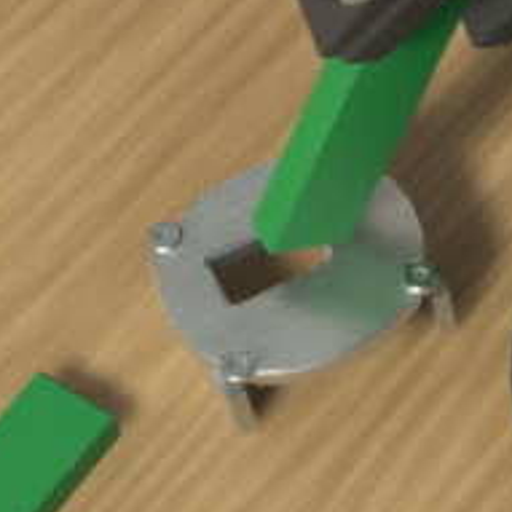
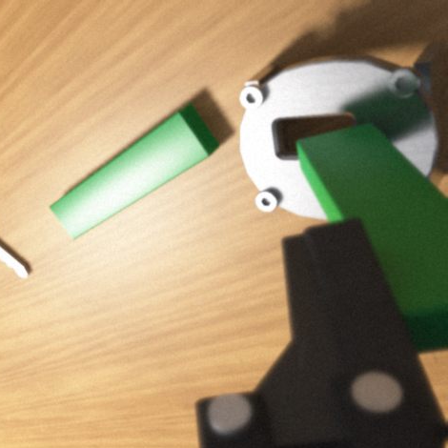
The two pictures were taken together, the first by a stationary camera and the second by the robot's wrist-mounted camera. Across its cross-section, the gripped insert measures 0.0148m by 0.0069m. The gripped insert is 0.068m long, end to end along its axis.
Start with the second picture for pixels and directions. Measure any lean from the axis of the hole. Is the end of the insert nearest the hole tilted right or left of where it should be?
left

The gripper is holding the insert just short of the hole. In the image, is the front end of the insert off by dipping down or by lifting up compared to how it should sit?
down

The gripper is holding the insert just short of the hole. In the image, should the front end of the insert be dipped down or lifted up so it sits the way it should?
up

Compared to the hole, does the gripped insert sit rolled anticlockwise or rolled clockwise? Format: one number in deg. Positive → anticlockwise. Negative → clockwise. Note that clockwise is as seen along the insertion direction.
1

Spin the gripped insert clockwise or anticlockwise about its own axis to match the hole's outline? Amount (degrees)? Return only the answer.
clockwise, 1 deg
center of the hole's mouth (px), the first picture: (268, 258)
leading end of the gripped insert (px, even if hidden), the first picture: (299, 233)
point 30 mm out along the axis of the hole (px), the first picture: (236, 156)
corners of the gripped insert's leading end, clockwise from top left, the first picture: (252, 225), (328, 213), (345, 241), (269, 254)
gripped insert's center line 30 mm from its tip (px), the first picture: (364, 98)
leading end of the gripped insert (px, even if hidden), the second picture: (334, 146)
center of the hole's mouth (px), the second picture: (313, 137)
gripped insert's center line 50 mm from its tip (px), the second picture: (417, 256)
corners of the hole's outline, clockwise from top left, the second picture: (273, 121), (352, 115), (354, 155), (278, 157)
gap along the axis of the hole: 3.6 mm
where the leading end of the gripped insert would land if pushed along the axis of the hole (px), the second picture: (339, 139)
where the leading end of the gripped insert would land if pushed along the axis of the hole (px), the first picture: (302, 245)
